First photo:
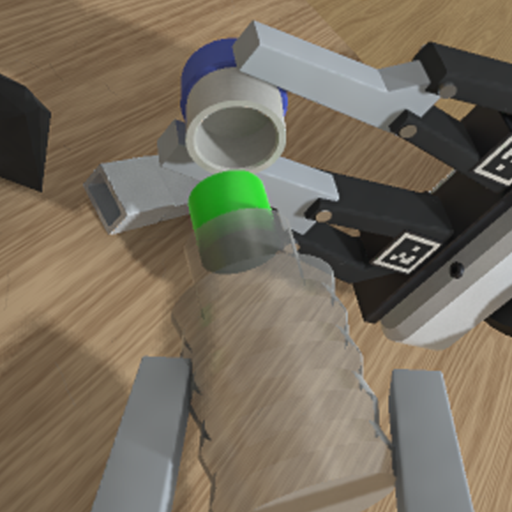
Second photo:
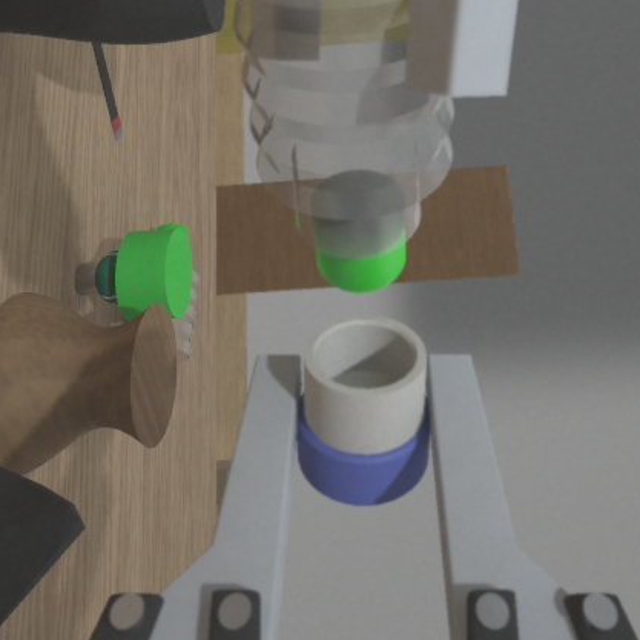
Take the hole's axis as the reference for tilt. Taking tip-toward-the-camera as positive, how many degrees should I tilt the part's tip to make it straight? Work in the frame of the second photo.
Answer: 16 degrees
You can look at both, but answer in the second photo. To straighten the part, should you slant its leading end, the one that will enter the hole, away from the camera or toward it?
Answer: toward
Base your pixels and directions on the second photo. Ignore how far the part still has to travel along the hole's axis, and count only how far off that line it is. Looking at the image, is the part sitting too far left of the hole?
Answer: Yes
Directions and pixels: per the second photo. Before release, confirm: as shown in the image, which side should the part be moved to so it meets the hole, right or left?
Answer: Right
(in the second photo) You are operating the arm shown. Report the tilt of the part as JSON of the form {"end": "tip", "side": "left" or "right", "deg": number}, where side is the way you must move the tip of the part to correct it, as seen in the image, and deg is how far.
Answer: {"end": "tip", "side": "left", "deg": 3}
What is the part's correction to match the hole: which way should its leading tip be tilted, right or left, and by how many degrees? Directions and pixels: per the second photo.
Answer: Left, 3 degrees
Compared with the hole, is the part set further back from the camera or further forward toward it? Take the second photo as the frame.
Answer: Further back
